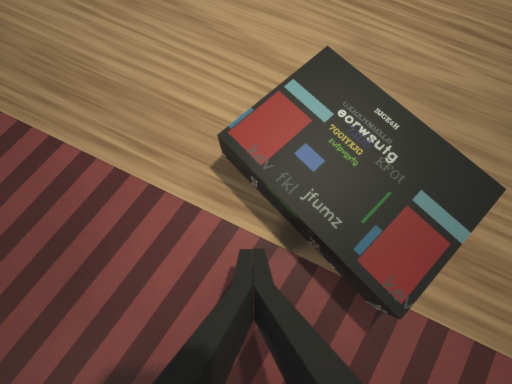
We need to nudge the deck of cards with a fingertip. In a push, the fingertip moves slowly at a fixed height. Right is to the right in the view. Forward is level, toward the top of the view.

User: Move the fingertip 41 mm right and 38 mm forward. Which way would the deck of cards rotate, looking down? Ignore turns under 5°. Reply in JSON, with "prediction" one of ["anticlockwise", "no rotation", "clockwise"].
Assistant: {"prediction": "no rotation"}

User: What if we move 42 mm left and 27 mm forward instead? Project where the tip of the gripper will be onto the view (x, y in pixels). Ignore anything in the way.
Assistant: (154, 198)

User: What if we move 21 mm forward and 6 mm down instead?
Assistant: (252, 215)
